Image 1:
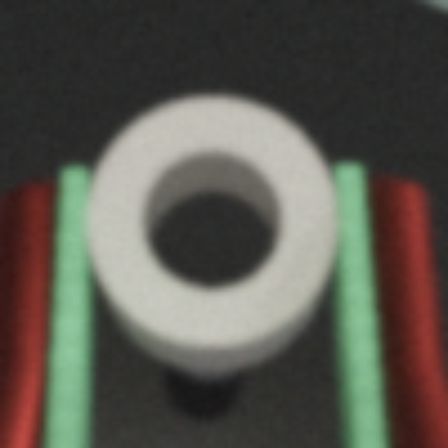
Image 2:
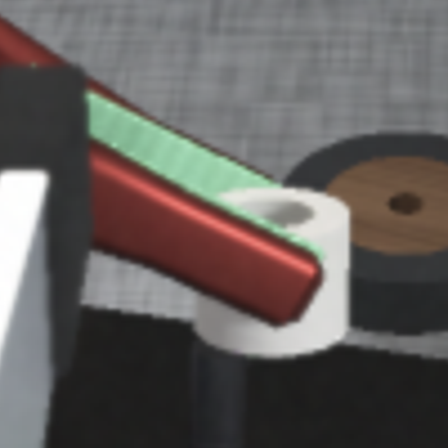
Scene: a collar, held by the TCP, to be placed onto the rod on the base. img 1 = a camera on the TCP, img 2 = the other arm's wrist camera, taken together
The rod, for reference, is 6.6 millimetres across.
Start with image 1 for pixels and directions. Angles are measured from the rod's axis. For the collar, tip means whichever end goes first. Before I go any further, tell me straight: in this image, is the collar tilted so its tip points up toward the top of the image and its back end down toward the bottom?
Yes
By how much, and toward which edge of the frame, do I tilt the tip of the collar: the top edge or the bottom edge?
2.4° toward the bottom edge
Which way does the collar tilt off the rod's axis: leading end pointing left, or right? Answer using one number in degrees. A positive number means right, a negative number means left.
+2.0
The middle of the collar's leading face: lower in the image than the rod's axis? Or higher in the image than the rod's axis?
higher
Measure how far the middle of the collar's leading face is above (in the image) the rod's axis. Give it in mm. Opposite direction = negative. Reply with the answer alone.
+5.8
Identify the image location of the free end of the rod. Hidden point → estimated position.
(210, 336)
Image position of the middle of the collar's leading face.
(212, 255)
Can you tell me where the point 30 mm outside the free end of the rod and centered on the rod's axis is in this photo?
(226, 250)
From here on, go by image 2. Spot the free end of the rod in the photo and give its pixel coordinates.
(220, 346)
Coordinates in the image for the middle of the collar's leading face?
(271, 327)
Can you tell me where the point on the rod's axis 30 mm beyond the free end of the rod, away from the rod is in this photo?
(231, 99)
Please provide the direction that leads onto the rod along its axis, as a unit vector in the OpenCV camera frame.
[-0.05, 0.94, 0.35]
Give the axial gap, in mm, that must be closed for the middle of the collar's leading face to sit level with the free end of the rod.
2.2 mm
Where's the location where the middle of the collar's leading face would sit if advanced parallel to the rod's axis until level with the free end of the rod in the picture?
(270, 345)
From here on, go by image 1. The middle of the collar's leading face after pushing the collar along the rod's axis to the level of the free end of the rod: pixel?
(211, 261)
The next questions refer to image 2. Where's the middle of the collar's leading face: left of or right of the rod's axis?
right
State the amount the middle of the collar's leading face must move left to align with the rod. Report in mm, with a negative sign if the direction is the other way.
+5.8
